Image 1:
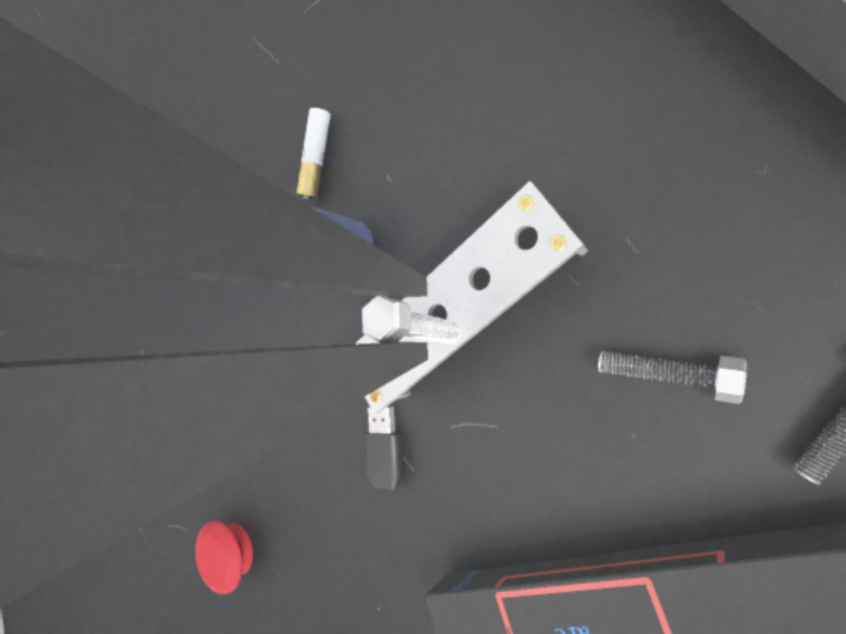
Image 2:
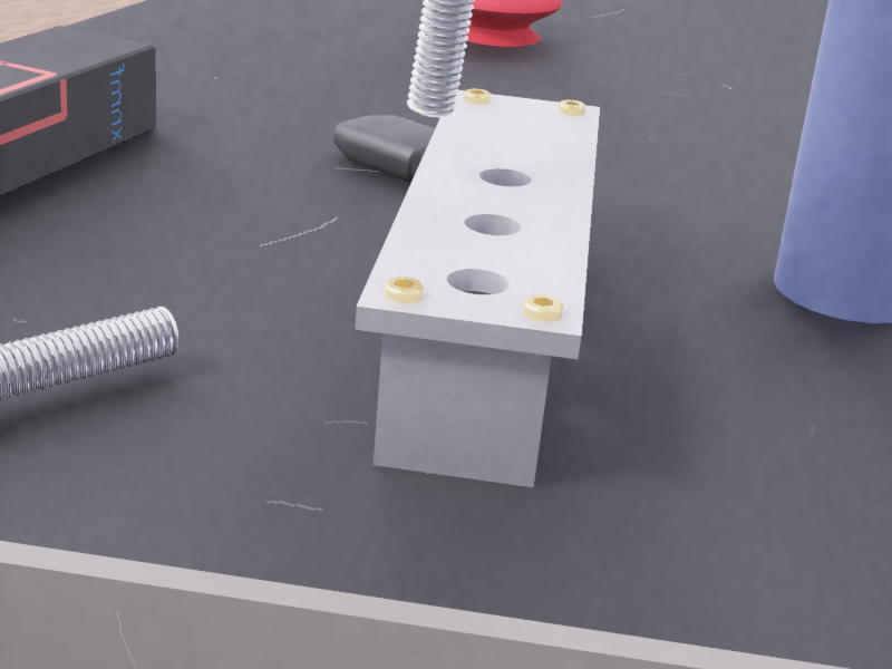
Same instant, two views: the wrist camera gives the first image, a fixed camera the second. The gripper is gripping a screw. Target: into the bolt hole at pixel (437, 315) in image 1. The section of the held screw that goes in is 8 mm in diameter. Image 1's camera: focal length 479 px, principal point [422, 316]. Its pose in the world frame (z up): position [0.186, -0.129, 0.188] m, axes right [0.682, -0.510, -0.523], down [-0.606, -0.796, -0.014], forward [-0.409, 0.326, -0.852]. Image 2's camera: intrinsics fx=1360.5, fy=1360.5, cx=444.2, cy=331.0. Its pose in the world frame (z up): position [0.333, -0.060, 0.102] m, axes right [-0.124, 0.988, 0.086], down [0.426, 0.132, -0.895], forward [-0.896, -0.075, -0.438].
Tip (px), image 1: [451, 332]
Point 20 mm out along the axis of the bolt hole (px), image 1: [409, 314]
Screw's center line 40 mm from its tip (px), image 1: [385, 319]
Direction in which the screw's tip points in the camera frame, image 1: [0.52, 0.13, 0.85]
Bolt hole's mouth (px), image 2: [505, 177]
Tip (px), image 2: [430, 108]
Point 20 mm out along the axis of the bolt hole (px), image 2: [518, 62]
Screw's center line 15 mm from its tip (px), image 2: [445, 19]
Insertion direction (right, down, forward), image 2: [-0.09, 0.89, 0.44]
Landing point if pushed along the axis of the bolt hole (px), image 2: [424, 180]
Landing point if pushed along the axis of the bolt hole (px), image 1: [467, 332]

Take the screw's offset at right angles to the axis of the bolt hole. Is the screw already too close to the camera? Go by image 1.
Yes

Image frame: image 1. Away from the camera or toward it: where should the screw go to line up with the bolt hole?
Away from it

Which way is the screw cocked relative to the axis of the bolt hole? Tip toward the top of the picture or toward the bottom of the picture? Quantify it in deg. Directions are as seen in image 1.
Down, 6 degrees

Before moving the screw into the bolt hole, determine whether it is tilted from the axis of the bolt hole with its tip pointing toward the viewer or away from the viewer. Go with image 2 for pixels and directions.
Away

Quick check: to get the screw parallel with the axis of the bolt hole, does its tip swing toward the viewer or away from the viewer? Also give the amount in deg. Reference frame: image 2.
Toward, 4 degrees
